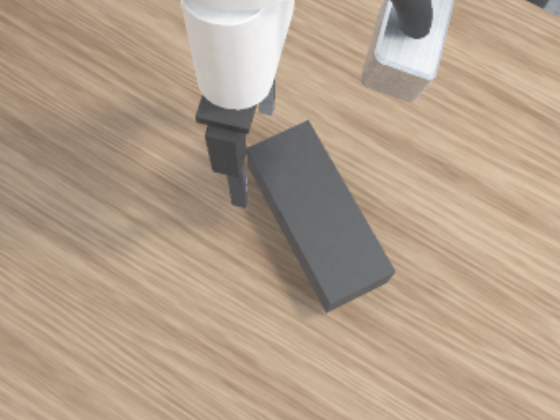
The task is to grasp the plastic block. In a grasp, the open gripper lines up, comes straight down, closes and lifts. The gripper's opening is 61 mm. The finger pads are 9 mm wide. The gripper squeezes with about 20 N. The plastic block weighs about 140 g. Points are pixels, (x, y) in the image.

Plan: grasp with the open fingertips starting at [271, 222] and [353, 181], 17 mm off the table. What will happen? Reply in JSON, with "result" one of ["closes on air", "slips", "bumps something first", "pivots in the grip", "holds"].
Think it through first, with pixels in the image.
Way in: clear.
The fingers overlap it by 13 mm from their tips.
Width at the pads: 44 mm
Once gripped, the pads press on it head-on.
Weight: about 140 g
Center of mass: [317, 216], 10 mm horizontally from the middle of where it's gripped
The pads can hold that.
Answer: {"result": "holds"}
